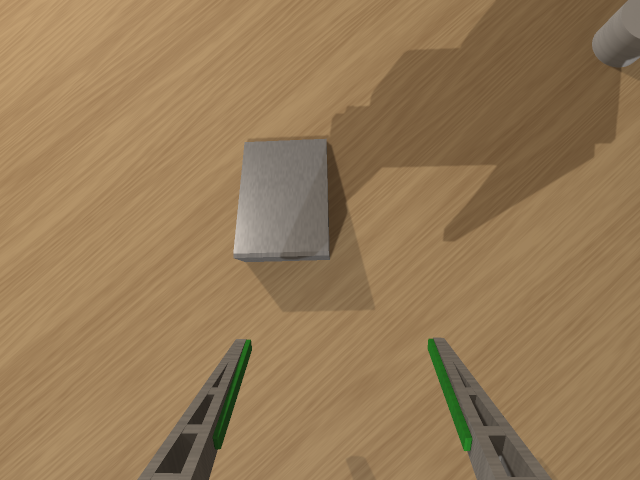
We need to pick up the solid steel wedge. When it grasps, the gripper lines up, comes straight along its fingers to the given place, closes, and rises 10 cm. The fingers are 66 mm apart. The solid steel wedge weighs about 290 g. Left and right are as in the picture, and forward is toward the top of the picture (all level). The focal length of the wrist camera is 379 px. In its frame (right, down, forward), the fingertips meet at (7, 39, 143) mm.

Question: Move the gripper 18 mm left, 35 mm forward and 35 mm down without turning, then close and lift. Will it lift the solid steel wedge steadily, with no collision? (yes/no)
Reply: no

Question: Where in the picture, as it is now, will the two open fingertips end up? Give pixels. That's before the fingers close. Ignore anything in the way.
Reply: (232, 259) and (368, 257)

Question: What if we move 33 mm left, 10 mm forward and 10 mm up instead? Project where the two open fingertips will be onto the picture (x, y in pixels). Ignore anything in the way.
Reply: (155, 318) and (339, 317)

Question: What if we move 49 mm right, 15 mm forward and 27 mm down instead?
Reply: (374, 301) and (523, 300)
